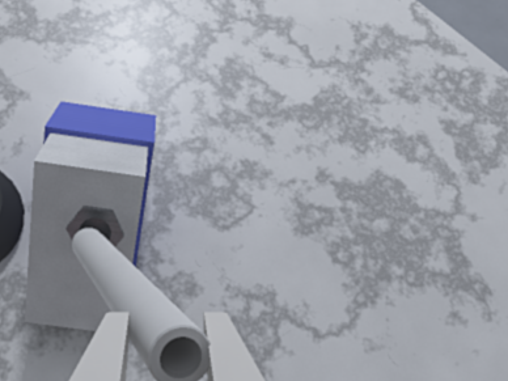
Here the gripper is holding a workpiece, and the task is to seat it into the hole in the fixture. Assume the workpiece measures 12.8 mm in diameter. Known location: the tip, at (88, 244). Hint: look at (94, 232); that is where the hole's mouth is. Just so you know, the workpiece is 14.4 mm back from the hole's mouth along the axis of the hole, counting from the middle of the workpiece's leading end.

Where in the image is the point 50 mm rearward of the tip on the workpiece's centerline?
(110, 271)
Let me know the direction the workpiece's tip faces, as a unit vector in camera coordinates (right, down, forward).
[-0.24, -0.16, 0.96]
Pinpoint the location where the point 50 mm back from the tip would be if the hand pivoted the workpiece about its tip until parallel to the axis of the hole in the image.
(70, 315)
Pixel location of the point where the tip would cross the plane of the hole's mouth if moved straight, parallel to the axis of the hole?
(92, 228)
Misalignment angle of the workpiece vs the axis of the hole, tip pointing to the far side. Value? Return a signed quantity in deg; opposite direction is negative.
+20
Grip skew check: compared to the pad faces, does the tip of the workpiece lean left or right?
left
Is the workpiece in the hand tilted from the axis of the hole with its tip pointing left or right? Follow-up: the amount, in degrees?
left, 10°
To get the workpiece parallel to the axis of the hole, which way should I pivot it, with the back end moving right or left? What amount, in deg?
left, 10°
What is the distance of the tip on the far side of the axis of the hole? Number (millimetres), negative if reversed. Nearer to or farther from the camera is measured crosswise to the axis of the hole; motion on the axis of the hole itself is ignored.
-1.7
